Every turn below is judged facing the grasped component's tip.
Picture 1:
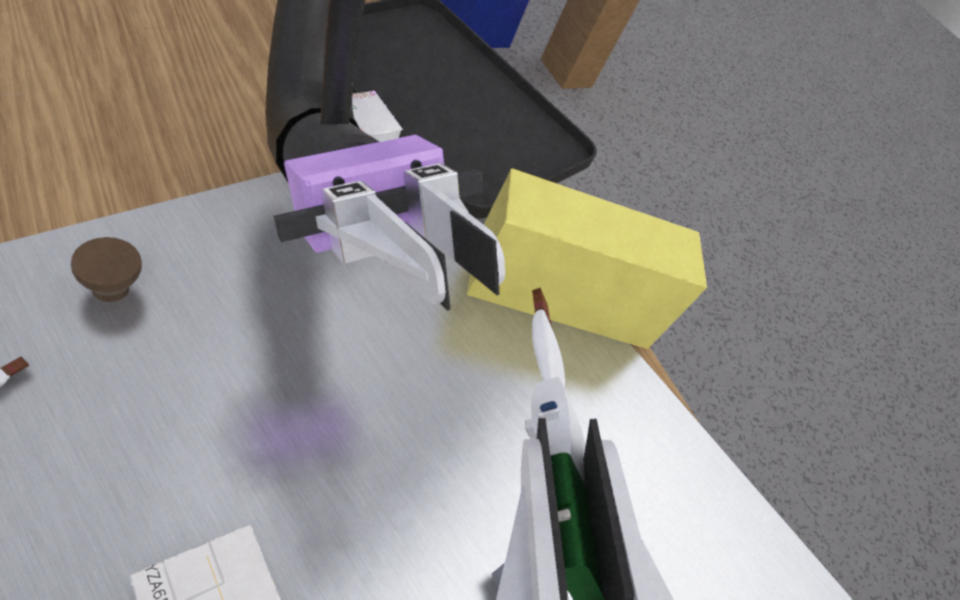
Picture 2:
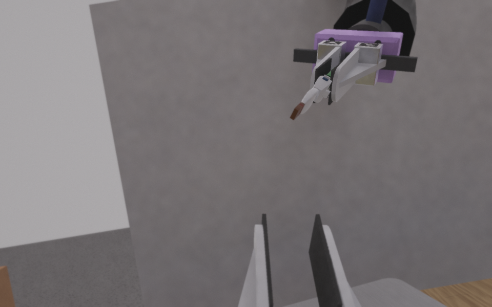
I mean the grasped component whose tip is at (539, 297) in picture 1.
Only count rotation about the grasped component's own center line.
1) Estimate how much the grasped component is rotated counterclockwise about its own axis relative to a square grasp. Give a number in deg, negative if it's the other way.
-23

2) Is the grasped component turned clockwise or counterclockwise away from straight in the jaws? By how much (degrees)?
Clockwise, 23°

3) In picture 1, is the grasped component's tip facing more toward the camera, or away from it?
Away
